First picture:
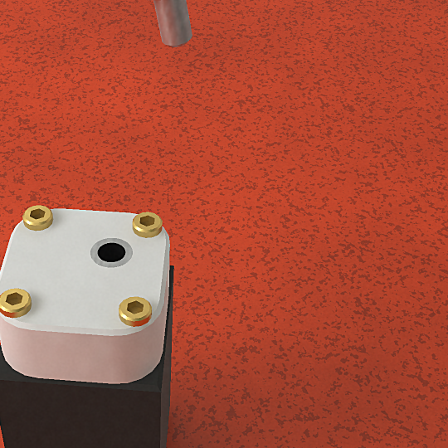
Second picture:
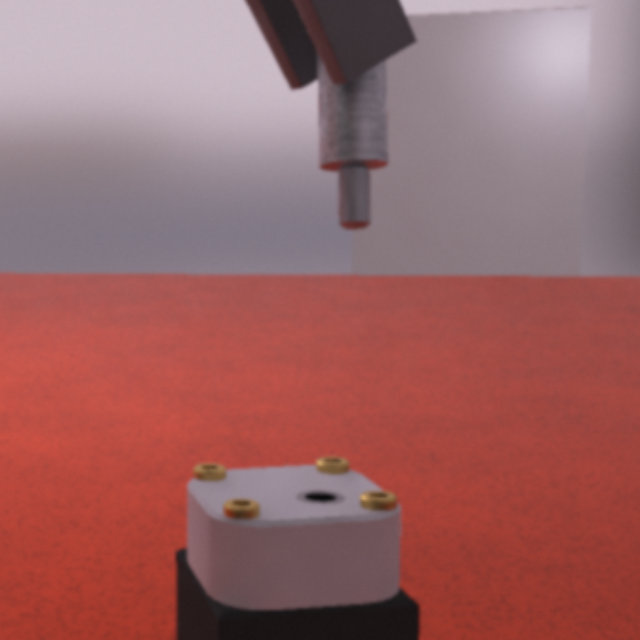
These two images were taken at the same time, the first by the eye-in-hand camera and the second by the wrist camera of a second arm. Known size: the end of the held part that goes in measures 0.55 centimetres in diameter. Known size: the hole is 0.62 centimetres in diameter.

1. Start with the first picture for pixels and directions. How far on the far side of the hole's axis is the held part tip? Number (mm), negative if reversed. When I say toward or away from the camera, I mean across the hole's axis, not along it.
-0.2
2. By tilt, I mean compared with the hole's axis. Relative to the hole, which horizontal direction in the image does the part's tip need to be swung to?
Left
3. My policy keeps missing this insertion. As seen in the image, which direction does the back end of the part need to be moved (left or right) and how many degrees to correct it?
Right, 11 degrees
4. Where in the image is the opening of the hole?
(111, 252)
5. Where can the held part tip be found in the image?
(177, 41)
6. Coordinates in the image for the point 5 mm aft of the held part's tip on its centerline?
(172, 16)
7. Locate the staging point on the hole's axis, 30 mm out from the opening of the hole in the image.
(107, 143)
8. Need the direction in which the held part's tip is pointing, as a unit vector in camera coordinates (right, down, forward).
[0.20, 0.74, 0.64]
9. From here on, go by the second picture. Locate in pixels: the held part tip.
(354, 228)
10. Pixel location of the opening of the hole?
(320, 497)
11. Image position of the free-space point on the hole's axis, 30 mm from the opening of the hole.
(322, 343)
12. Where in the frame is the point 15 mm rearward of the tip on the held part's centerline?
(353, 143)
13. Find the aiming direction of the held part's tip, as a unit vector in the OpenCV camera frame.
[0.01, 1.00, -0.06]
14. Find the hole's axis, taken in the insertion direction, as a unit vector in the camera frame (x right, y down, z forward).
[0.02, 0.99, 0.14]
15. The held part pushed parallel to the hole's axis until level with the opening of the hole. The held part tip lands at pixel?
(350, 518)
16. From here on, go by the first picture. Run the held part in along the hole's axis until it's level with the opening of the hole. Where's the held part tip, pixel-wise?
(172, 252)
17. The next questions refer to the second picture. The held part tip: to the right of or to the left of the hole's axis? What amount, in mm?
5.5 mm right
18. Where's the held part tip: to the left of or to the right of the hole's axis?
right
